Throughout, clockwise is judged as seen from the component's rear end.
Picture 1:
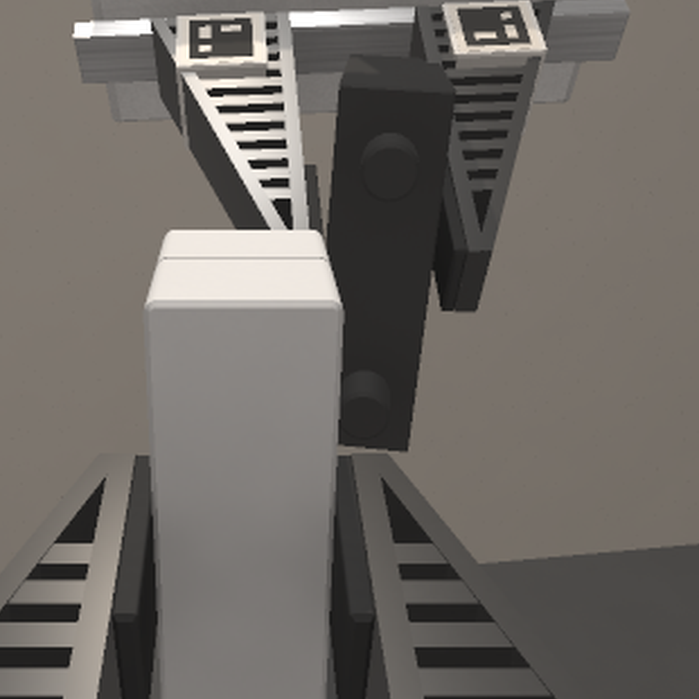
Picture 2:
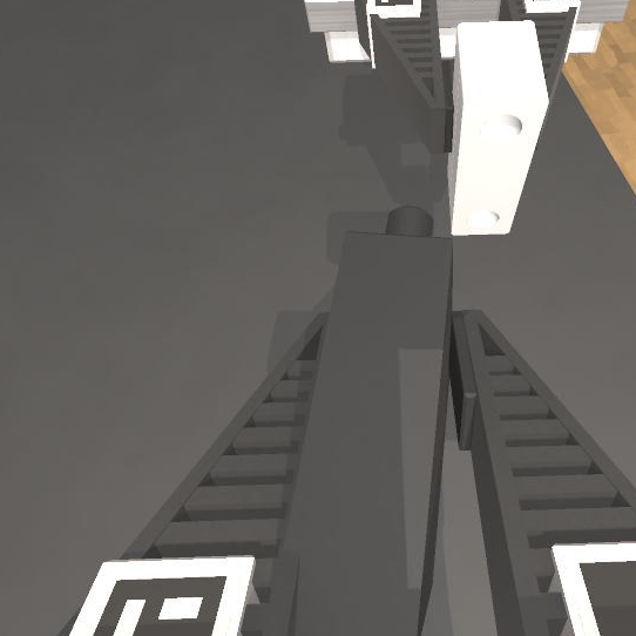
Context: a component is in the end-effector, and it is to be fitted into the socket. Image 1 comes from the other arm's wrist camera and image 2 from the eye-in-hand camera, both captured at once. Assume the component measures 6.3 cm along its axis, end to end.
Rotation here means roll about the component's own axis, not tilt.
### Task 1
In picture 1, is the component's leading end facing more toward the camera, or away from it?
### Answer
toward
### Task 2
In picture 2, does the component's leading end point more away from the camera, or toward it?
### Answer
away
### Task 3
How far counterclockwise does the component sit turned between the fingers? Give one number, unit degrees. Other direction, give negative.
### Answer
+5
